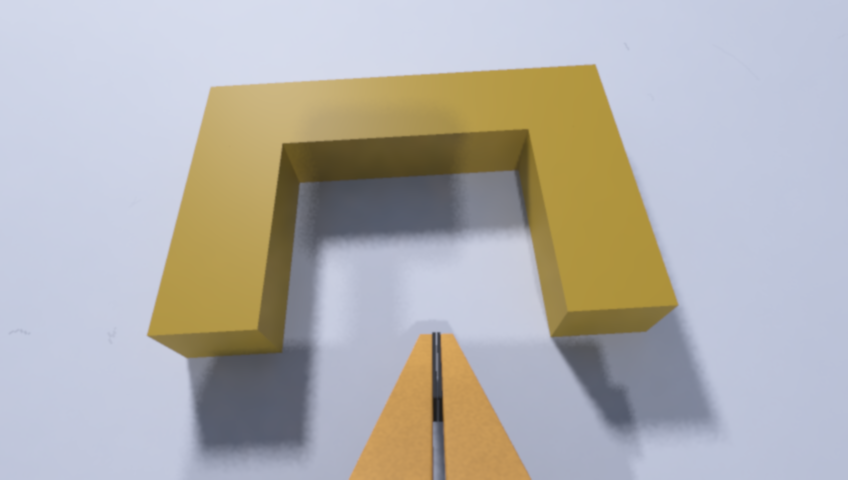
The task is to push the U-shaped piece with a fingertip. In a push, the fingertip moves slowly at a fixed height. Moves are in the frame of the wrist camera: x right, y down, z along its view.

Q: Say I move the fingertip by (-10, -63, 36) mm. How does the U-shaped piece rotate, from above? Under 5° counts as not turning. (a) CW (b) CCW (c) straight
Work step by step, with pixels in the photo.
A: The push goes from (436, 343) to (403, 117).
In the photo, it goes mostly up.
The center of mass is at (408, 175). Projected to the push's height, it's at (408, 180).
The push's line passes through the center of mass.
Pushing up, through the center of mass, slides it with almost no turn.
Answer: c
